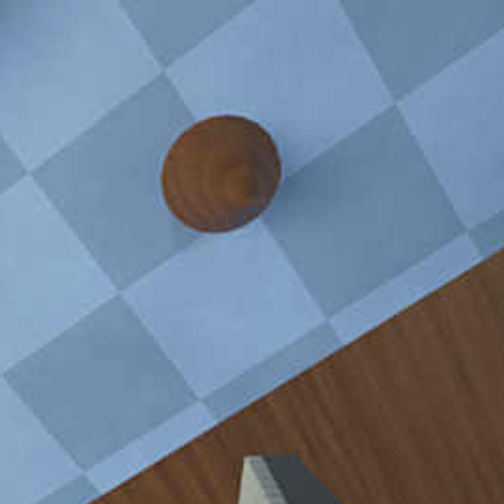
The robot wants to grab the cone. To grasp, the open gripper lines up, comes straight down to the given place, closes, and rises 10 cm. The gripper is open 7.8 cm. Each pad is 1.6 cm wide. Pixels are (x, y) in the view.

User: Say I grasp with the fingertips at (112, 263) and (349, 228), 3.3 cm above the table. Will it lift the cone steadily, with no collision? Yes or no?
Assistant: No
